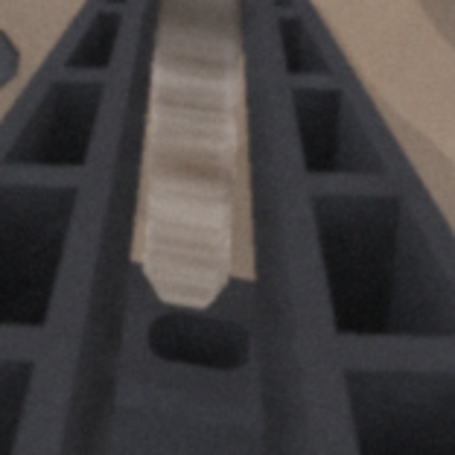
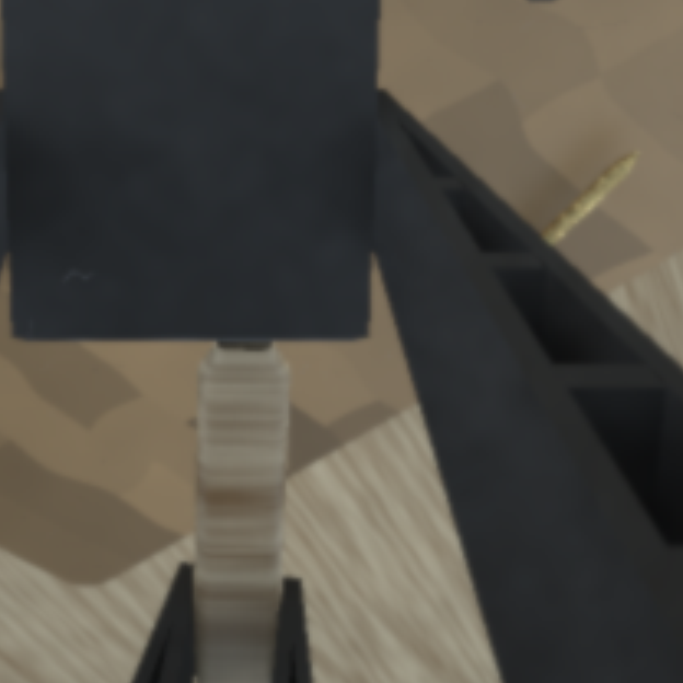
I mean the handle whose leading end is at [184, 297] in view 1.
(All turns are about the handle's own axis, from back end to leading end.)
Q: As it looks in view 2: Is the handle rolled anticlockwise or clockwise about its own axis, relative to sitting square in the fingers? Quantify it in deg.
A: Anticlockwise, 9.5°
